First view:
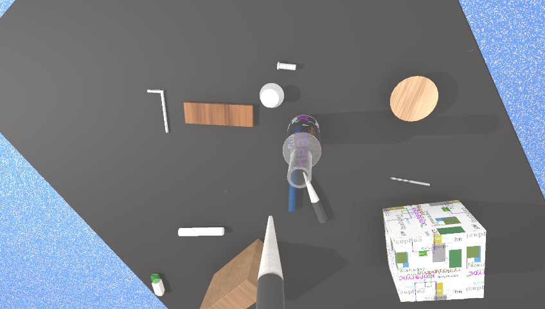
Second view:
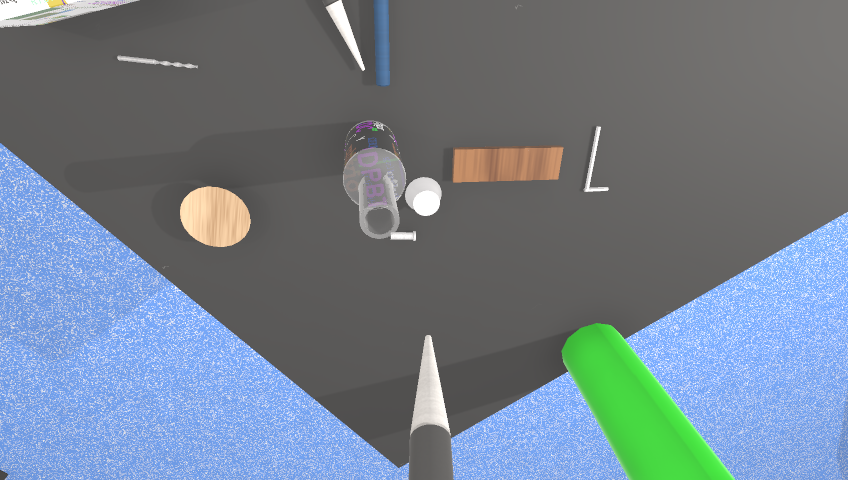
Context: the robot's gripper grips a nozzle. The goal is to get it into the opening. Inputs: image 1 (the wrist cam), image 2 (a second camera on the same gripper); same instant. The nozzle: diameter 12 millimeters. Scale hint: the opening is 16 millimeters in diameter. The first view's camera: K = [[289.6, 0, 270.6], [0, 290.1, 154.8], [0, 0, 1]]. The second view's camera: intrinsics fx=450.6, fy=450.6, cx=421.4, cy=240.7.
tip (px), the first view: (270, 217)
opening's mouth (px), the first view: (299, 177)
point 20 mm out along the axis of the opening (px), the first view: (298, 188)
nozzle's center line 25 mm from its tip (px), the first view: (270, 246)
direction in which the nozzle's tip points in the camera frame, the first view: [0.00, -0.42, 0.91]
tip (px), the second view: (428, 337)
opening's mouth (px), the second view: (379, 221)
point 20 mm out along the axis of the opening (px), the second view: (381, 238)
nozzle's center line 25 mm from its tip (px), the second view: (429, 382)
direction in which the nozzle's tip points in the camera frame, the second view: [0.00, -0.42, 0.91]
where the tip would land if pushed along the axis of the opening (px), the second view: (406, 240)
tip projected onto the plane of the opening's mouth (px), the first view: (283, 163)
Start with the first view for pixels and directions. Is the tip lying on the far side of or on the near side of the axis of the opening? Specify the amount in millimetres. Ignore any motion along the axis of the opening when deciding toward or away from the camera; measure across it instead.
11 mm to the near side
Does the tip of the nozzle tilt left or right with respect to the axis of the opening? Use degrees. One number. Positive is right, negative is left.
-8
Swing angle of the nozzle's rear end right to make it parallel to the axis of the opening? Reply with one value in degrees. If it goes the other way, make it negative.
-8
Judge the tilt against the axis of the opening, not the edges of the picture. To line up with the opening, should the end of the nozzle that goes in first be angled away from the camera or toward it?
away
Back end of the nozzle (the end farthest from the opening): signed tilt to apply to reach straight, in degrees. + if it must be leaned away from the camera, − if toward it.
-2°
